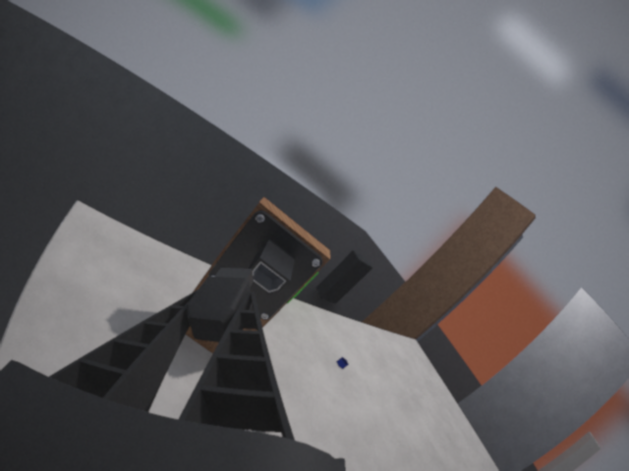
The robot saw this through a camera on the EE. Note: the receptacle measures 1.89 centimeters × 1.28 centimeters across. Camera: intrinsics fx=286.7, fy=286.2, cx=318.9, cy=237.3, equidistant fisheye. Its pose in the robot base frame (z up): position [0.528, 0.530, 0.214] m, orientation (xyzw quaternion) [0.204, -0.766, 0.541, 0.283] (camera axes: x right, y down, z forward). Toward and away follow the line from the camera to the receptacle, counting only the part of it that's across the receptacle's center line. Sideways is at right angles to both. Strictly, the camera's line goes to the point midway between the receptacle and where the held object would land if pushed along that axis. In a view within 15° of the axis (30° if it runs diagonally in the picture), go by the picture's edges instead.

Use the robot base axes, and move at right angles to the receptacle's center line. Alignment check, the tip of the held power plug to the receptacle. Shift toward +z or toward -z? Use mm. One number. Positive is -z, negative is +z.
0.3
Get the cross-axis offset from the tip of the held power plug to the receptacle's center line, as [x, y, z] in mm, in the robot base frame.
[-16.5, 0.0, -0.3]
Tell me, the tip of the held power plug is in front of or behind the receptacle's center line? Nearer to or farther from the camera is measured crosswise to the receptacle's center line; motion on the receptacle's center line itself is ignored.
In front
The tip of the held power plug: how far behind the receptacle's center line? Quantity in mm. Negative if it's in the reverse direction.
-4.2
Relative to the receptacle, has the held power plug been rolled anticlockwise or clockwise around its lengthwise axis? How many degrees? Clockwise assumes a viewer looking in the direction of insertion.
Anticlockwise, 41°
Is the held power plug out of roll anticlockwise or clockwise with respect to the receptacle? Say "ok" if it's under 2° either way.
Anticlockwise
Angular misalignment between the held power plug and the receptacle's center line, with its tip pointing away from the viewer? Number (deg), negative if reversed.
-2
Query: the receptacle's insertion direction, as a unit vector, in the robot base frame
[0.00, -1.00, 0.00]
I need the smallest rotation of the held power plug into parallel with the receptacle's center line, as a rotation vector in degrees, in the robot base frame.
[2, 0, 0]
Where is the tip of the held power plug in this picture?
(237, 277)
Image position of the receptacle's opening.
(266, 278)
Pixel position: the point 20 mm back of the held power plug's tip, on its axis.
(226, 296)
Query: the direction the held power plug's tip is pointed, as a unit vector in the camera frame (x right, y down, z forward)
[0.03, -0.35, 0.94]
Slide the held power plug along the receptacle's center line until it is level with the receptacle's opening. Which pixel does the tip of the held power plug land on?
(246, 262)
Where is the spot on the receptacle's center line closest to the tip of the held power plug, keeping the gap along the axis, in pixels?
(260, 295)
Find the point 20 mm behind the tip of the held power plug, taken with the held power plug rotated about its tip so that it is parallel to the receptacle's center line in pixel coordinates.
(227, 296)
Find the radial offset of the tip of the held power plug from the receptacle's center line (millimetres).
16.5 mm
